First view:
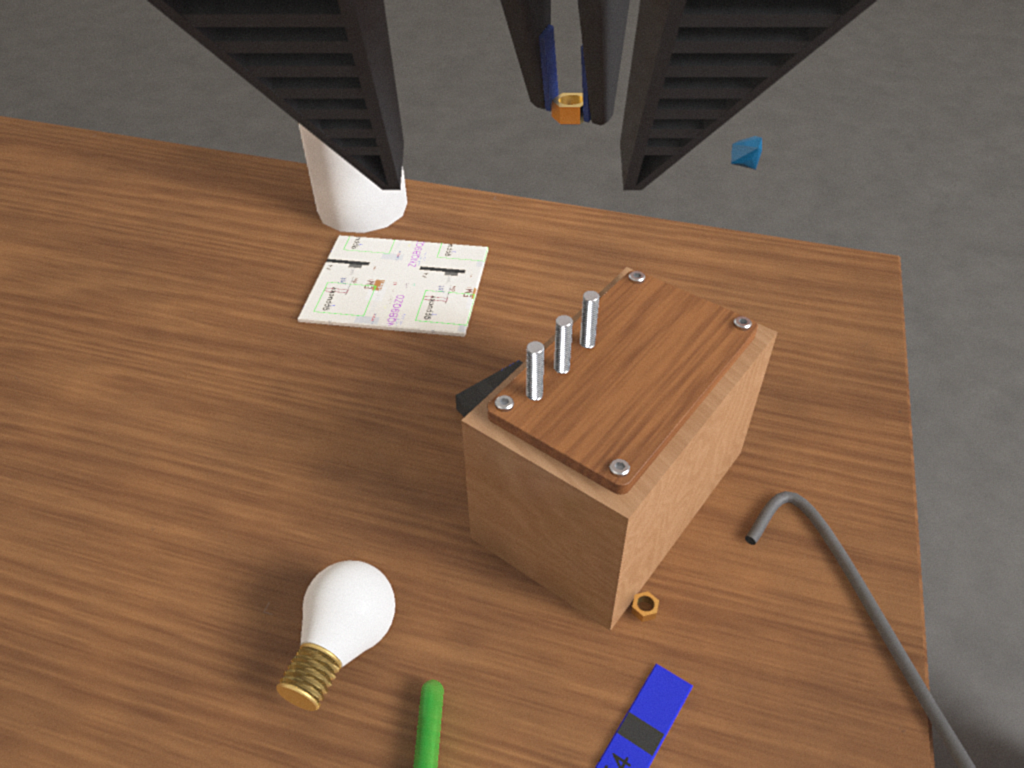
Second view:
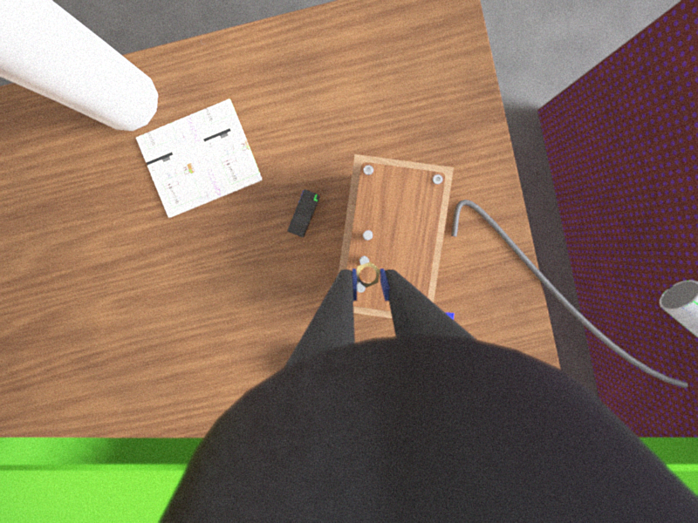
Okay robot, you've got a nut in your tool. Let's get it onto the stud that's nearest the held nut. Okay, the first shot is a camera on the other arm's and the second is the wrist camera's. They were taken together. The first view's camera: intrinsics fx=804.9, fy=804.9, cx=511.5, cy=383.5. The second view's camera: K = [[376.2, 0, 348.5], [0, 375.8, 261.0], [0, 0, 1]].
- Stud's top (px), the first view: (564, 320)
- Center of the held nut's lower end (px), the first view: (571, 117)
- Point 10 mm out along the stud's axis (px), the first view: (565, 298)
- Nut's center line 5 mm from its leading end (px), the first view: (571, 100)
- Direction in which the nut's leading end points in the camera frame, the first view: [0.06, 0.75, 0.66]
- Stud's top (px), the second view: (364, 261)
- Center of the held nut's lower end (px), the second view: (368, 274)
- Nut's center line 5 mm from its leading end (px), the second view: (367, 274)
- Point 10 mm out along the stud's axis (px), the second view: (364, 262)
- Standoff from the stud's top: 77 mm
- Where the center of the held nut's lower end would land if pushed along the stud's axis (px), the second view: (364, 265)
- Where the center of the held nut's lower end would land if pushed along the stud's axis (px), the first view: (561, 324)
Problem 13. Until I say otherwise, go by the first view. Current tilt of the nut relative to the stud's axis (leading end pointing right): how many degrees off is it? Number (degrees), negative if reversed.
3.1
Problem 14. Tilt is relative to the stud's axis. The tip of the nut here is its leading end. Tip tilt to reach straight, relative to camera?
4.2° away from the camera.
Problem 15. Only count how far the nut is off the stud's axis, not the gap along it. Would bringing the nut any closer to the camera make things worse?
Yes
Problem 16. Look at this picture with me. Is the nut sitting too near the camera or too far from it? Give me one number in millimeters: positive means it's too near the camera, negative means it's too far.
+2 mm
